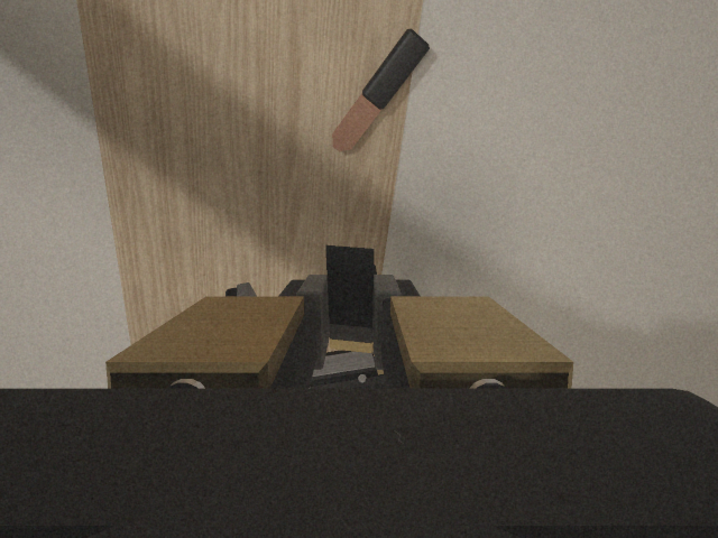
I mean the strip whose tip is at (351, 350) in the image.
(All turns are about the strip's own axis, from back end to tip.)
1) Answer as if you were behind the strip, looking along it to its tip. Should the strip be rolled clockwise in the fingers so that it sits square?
No

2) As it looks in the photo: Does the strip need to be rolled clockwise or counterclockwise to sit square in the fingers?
Counterclockwise
